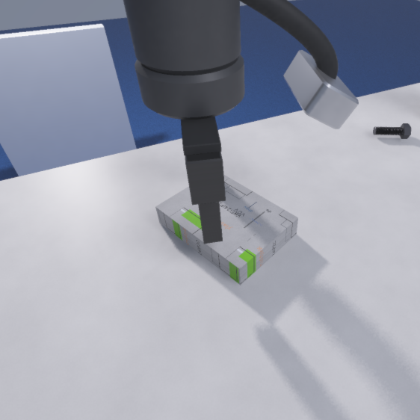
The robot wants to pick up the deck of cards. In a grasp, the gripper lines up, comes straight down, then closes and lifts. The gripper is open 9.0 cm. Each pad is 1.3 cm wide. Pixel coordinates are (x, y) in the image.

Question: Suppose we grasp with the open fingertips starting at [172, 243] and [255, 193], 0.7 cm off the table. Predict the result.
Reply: It's held firmly, and lifts cleanly.
